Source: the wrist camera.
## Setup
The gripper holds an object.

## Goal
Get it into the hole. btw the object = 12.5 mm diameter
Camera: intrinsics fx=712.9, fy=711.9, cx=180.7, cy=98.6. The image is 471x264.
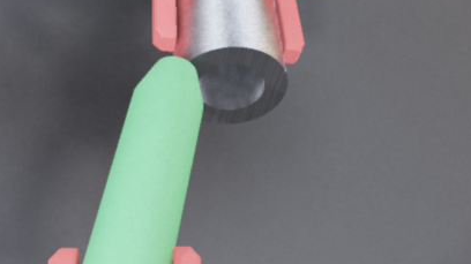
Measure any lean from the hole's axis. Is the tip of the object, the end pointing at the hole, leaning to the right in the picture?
Yes

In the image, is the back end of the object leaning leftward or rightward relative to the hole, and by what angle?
Leftward, 11°

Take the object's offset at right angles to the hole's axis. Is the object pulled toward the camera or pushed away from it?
pulled

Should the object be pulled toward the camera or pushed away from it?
pushed

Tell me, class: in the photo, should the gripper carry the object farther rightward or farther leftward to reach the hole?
It should carry it farther rightward.

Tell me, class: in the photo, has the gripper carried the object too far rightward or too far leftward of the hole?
It has carried it too far leftward.
